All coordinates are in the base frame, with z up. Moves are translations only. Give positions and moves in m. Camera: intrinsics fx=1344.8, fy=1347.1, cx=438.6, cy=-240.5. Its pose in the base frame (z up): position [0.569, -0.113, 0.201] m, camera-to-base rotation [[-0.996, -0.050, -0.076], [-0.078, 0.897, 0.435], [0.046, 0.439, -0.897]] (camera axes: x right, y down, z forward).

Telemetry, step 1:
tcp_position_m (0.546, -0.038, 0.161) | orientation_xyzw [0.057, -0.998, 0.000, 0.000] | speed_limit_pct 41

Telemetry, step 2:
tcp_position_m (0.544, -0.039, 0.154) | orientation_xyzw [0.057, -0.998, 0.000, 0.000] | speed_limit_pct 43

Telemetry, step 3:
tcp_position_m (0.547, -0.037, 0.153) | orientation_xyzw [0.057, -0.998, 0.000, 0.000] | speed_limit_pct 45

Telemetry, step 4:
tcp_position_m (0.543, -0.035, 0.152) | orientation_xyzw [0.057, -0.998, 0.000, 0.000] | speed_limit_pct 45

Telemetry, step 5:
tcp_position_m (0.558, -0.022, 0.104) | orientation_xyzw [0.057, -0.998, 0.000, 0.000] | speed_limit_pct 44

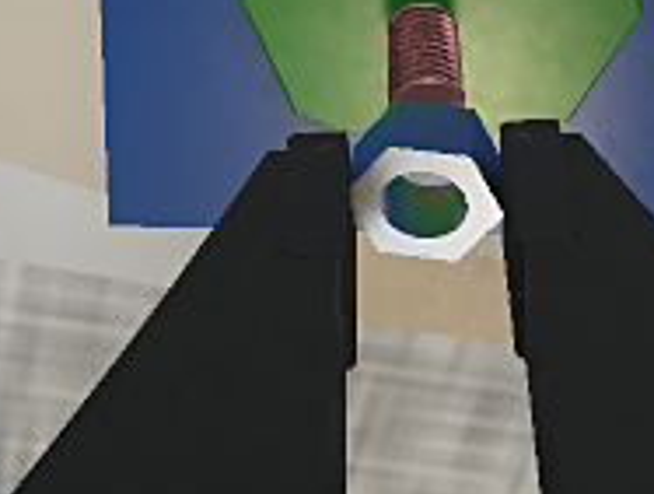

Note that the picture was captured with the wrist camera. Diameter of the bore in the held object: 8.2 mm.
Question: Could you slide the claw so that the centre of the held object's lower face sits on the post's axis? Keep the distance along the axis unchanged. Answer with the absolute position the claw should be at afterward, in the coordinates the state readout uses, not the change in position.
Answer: (0.558, -0.022, 0.104)
